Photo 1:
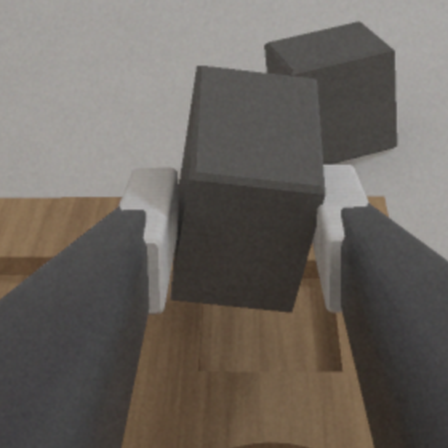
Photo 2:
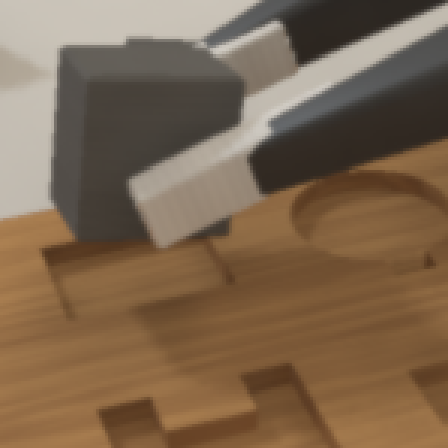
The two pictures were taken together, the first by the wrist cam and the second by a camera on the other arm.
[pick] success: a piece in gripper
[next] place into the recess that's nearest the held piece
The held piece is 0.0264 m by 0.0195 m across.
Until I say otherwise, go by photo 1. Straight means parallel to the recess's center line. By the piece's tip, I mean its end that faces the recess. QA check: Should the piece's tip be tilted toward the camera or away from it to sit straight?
The tip should be tilted 12° toward the camera.

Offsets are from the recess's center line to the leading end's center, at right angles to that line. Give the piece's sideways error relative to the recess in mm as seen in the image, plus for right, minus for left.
-6 mm

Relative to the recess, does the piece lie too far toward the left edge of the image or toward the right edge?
It lies too far toward the left edge.

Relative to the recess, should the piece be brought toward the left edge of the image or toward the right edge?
It should be brought toward the right edge.

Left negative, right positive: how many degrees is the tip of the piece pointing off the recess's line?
-9°
